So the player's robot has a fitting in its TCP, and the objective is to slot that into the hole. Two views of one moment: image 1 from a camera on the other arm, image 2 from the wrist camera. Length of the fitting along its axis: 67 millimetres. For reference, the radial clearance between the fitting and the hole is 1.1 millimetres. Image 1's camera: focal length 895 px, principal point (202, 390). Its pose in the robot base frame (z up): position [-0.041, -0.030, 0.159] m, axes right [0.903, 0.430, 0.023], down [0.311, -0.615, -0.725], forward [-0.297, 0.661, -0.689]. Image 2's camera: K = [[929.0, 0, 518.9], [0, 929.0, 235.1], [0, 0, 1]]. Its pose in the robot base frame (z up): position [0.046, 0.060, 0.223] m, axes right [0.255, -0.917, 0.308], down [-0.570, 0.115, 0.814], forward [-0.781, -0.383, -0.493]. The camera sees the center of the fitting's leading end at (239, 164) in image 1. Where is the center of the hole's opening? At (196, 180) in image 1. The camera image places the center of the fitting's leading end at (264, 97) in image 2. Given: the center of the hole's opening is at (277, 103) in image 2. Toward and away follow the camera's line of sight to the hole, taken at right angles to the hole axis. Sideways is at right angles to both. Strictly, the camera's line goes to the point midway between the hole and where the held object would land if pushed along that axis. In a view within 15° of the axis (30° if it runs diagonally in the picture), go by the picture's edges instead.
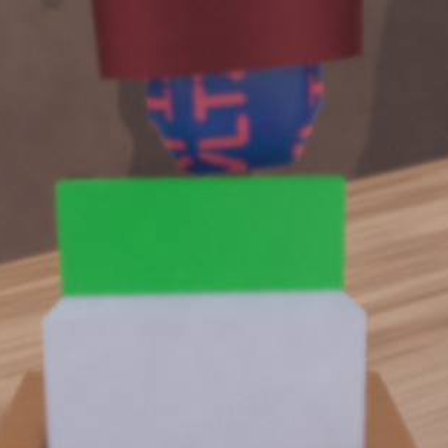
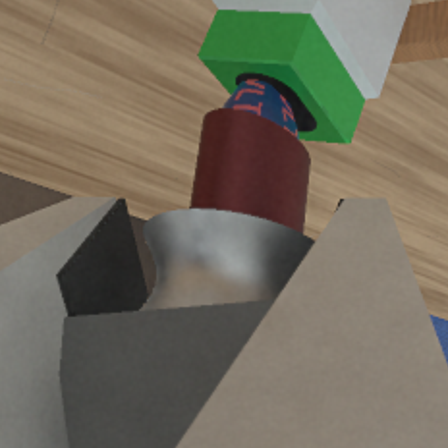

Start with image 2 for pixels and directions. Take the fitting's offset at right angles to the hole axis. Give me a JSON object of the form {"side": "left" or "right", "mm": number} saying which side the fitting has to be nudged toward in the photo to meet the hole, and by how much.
{"side": "right", "mm": 2.2}
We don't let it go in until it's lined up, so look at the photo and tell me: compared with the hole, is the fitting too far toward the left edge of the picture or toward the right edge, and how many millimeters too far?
Toward the left edge, 2.2 mm
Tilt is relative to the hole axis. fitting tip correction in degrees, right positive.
12.0
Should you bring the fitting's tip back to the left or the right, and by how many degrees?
The right, 12.0°
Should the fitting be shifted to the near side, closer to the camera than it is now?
No
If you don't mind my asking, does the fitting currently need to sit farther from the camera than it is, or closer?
farther
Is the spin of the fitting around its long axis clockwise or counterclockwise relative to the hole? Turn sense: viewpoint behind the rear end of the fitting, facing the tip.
Counterclockwise
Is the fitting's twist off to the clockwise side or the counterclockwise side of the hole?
counterclockwise
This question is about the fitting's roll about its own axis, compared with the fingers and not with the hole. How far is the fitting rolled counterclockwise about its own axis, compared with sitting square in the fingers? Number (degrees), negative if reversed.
14.9
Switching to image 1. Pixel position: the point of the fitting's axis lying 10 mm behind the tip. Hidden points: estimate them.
(231, 46)
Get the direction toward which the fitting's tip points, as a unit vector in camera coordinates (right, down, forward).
[0.08, 0.91, 0.41]
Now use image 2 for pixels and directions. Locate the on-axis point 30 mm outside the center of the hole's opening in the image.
(213, 269)
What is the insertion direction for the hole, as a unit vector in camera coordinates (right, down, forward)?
[0.22, -0.89, 0.39]
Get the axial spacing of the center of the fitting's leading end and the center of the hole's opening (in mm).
1.3 mm
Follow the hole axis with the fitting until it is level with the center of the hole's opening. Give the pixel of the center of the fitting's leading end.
(267, 90)
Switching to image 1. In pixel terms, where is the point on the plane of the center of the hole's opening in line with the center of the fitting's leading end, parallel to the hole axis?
(239, 179)
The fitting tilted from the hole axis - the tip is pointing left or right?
Right
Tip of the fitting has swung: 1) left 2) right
2
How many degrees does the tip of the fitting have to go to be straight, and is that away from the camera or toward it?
12.0°, toward the camera
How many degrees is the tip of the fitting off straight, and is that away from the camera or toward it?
12.0°, away from the camera
